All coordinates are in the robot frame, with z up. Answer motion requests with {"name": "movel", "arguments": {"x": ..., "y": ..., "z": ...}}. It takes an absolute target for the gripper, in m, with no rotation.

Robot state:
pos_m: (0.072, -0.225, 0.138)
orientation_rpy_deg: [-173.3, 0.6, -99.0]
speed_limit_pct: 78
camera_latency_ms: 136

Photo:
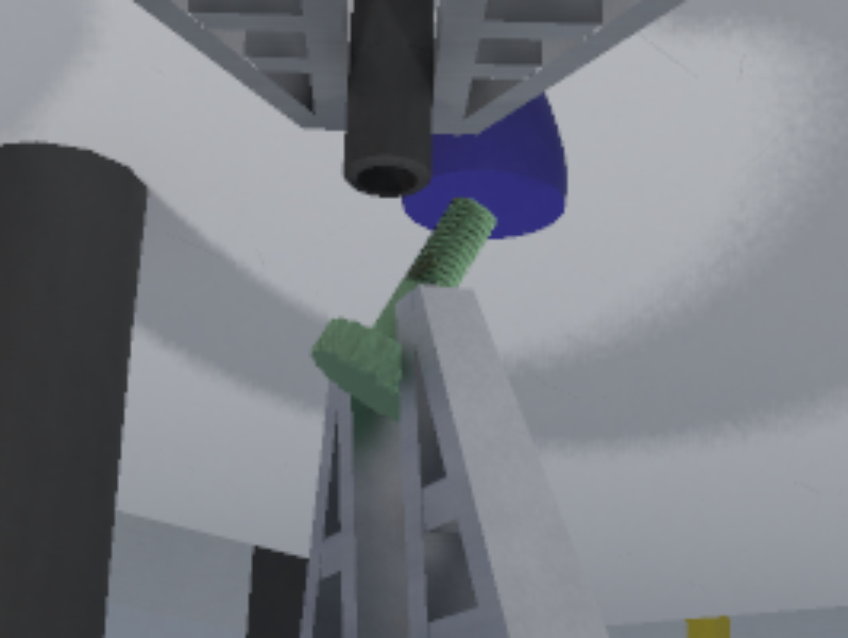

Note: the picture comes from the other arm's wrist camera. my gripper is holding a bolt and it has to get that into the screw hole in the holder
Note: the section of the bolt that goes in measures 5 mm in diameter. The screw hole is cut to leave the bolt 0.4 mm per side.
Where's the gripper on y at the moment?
-0.225 m
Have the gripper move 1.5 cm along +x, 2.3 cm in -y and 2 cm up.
{"name": "movel", "arguments": {"x": 0.087, "y": -0.248, "z": 0.158}}
